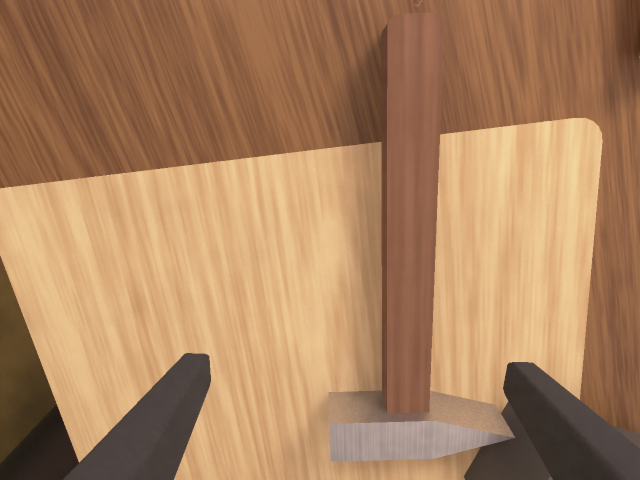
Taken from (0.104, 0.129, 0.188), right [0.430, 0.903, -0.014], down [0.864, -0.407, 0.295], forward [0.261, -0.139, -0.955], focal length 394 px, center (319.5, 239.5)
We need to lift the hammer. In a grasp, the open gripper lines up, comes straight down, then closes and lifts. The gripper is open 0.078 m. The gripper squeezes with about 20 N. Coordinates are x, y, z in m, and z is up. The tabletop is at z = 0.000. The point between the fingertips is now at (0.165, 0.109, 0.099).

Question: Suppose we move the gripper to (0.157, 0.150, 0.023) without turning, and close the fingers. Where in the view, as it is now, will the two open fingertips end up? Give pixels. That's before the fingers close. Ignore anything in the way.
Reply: (331, 211) and (513, 215)

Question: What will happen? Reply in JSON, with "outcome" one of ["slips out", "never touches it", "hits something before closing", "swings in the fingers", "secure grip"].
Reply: {"outcome": "never touches it"}
